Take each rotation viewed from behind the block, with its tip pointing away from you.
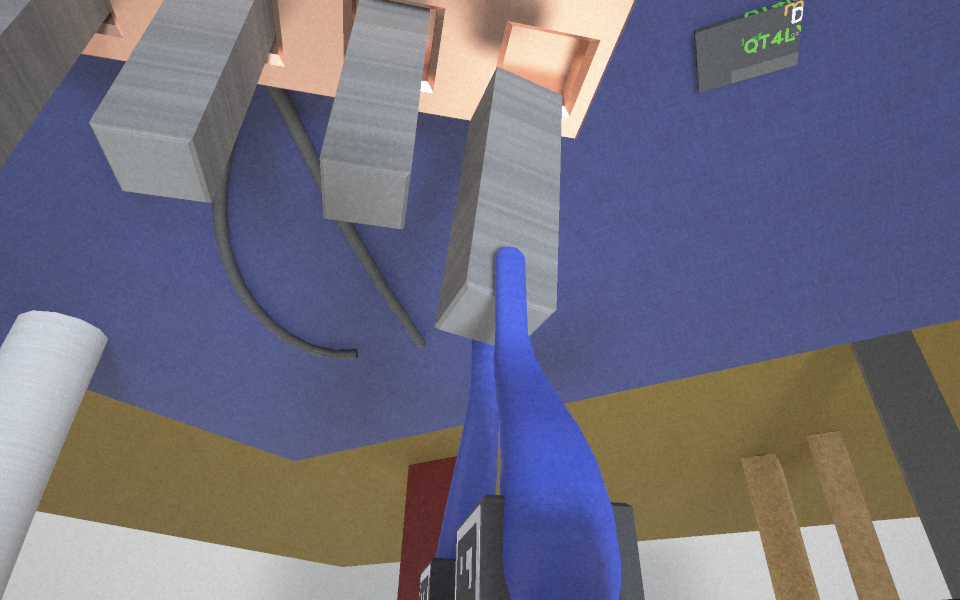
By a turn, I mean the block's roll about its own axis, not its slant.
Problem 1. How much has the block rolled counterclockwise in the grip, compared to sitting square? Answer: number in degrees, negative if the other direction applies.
-11
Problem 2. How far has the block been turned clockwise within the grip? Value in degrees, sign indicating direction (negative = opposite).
11
